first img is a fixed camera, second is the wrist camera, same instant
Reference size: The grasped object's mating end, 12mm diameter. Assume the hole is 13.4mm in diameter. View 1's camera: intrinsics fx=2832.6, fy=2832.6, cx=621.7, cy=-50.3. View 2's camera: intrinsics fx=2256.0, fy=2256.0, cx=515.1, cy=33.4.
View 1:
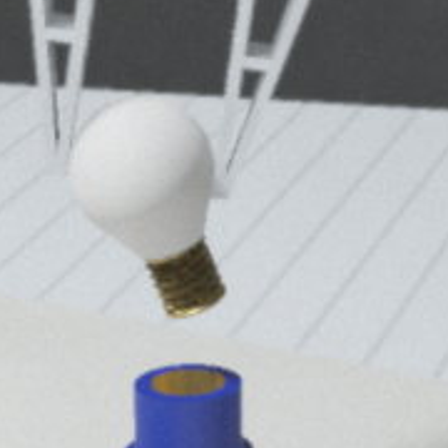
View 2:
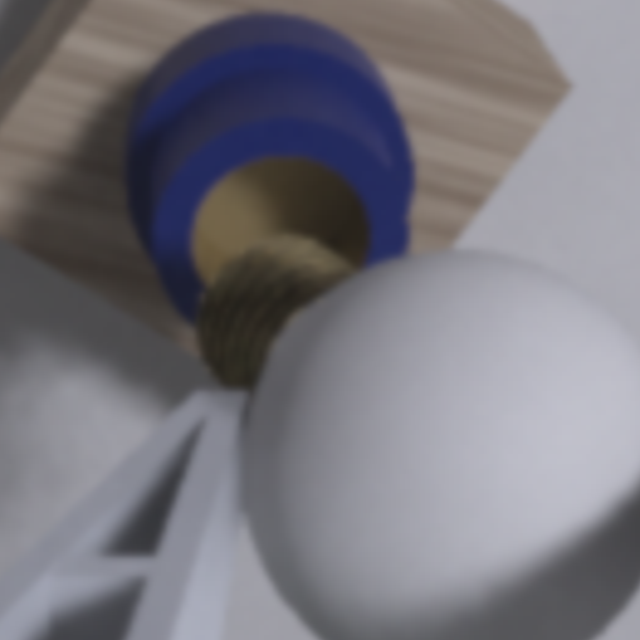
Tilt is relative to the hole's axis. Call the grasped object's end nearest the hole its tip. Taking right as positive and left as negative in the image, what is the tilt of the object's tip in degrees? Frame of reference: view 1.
20°
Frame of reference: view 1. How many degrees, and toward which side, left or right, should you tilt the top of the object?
20 degrees, right
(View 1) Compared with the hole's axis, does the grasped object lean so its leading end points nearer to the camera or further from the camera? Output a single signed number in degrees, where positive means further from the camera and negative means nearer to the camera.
1
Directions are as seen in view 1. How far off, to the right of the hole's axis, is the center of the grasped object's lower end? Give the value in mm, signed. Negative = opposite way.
1.7
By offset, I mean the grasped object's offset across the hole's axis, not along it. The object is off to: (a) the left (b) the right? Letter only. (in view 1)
b
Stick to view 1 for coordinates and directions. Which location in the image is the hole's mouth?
(188, 382)
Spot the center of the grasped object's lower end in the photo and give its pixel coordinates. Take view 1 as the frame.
(196, 304)
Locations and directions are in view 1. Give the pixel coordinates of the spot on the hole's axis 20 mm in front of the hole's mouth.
(186, 275)
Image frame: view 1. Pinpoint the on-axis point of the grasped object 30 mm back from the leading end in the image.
(135, 153)
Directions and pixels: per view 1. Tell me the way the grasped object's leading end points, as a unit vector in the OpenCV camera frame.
[0.32, 0.91, 0.26]
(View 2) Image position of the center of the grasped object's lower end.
(272, 315)
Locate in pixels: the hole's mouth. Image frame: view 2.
(282, 239)
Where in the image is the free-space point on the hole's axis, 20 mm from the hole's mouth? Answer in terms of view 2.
(302, 346)
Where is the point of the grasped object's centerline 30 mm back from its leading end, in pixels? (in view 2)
(483, 485)
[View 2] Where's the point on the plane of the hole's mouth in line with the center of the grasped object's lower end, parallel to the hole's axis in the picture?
(259, 240)
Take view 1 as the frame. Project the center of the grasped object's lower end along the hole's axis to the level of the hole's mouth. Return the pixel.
(197, 382)
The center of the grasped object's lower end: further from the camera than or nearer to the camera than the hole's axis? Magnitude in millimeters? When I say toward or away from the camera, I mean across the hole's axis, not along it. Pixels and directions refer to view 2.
Nearer, 0.3 mm
